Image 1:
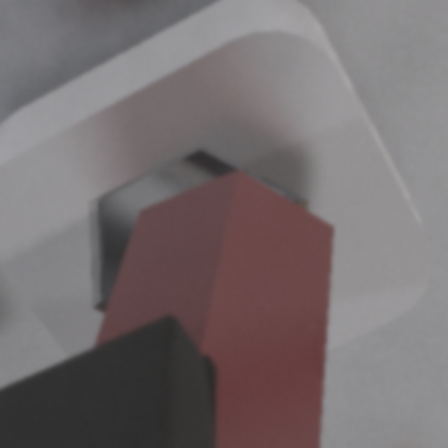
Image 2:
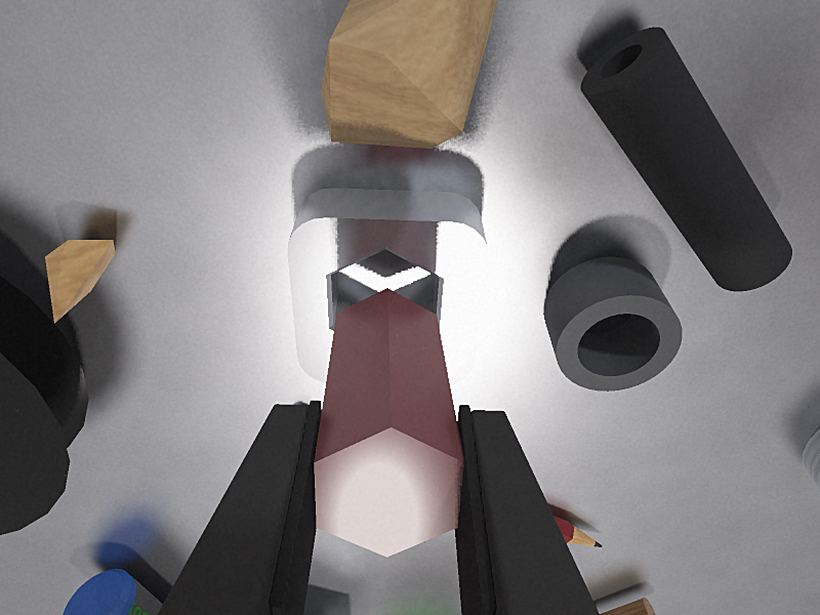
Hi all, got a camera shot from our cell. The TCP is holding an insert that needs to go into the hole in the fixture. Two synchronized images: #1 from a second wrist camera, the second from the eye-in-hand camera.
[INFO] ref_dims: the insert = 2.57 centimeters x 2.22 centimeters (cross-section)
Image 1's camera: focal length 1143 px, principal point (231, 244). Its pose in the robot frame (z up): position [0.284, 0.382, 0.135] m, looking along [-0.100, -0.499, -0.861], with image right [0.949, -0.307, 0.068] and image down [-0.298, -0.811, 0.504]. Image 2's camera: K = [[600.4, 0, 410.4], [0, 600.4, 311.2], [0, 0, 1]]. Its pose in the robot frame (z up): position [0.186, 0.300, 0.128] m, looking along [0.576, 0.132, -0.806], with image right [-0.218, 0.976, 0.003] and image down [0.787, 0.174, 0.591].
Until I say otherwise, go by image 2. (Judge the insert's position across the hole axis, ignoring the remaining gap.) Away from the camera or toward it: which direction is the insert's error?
Away from the camera.
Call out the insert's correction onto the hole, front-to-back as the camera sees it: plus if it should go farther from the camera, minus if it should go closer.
-4.8 mm
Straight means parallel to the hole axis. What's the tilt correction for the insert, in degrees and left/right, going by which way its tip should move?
1.7° right
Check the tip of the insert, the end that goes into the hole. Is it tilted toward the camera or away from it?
Away from it
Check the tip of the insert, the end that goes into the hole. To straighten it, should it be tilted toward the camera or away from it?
Toward the camera
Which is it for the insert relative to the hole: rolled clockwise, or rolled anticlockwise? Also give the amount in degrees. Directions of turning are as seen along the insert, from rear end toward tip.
0.3° clockwise
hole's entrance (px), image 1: (198, 255)
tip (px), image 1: (234, 264)
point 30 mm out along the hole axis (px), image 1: (211, 407)
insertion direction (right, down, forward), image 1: [-0.07, -0.50, 0.86]
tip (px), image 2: (386, 339)
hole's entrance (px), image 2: (384, 304)
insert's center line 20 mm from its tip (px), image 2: (387, 388)
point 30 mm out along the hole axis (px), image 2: (379, 395)
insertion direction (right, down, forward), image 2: [0.00, -0.59, 0.81]
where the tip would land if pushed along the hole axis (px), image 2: (387, 320)
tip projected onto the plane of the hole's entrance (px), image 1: (230, 234)
